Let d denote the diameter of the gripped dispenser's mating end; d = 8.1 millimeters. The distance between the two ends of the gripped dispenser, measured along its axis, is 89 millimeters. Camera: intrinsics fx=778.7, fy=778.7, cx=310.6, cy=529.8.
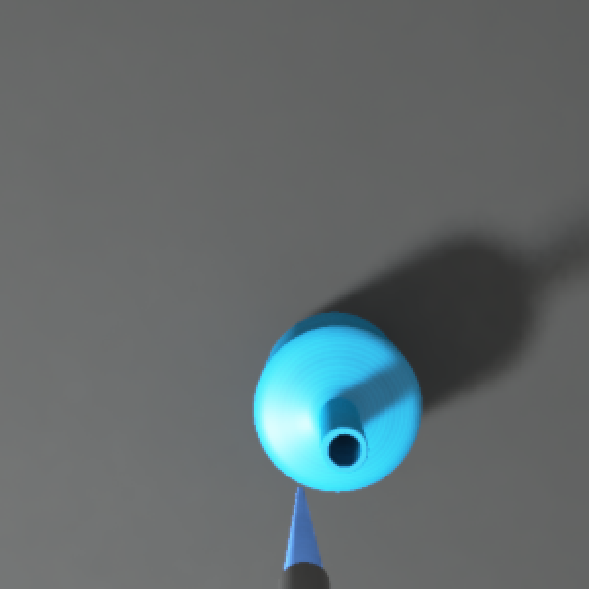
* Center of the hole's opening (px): [344, 450]
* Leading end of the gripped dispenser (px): [300, 489]
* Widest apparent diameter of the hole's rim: 34 px
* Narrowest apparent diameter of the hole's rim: 33 px
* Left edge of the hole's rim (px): [327, 450]
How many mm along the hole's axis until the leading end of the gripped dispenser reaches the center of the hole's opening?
Can't tell exactly from nearly end-on: roughly 24 to 47 mm. A side view would help.
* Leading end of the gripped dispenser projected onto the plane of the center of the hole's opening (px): [302, 452]
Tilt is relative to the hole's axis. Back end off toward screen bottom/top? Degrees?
Toward screen bottom, 5°
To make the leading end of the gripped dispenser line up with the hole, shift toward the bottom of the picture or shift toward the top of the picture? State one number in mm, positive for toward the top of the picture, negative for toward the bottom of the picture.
+0.5
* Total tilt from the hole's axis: 5 deg
